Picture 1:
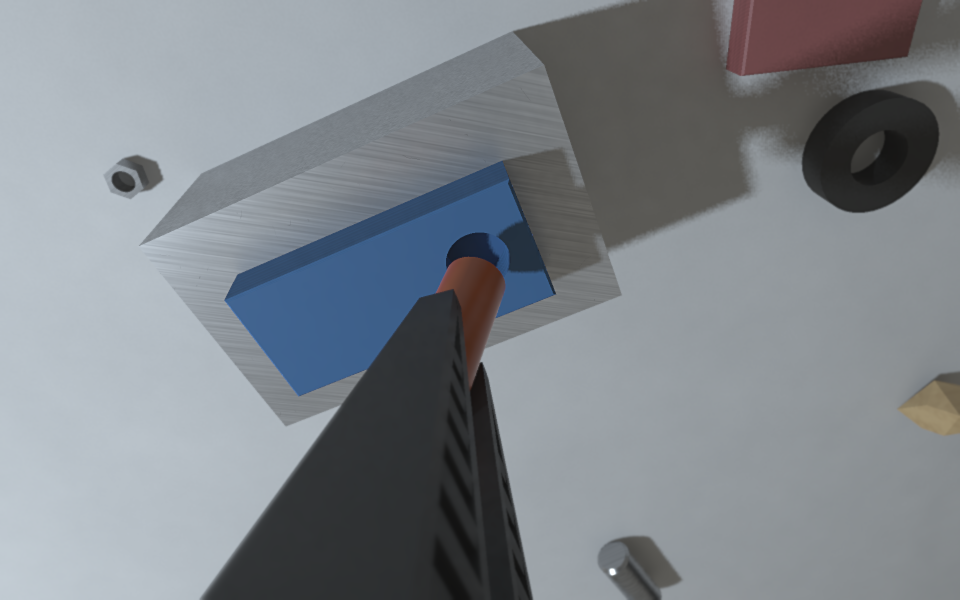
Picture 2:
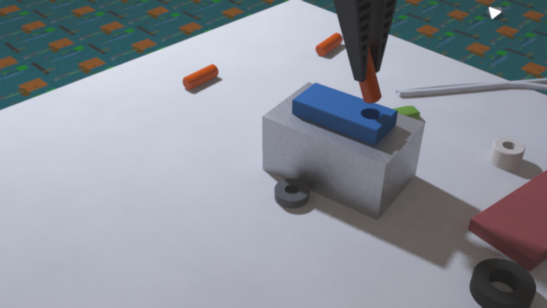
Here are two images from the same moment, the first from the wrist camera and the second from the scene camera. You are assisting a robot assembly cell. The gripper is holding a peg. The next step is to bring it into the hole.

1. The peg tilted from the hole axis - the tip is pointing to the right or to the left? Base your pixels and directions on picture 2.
Right

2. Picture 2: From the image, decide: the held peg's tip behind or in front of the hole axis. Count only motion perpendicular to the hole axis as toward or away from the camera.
Behind

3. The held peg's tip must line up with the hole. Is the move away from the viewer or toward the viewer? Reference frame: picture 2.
Toward

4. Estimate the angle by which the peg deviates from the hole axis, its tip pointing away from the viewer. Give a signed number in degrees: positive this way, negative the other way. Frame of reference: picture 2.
-8

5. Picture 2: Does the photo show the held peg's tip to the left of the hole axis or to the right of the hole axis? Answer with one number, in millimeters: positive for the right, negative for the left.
0.4
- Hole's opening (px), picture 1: (478, 261)
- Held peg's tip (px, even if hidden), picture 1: (477, 277)
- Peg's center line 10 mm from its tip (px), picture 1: (464, 307)
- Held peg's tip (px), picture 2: (373, 100)
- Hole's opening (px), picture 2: (371, 113)
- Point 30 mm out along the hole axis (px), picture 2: (375, 76)
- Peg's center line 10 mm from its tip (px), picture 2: (369, 87)
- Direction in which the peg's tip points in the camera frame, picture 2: [0.30, 0.87, 0.38]
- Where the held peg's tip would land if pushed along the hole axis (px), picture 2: (371, 112)
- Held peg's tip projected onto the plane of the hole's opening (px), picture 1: (473, 256)

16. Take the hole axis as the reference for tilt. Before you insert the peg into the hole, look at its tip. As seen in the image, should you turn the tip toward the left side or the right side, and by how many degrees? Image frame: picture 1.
The left side, 21 degrees

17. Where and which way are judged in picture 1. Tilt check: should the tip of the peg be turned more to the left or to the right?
left
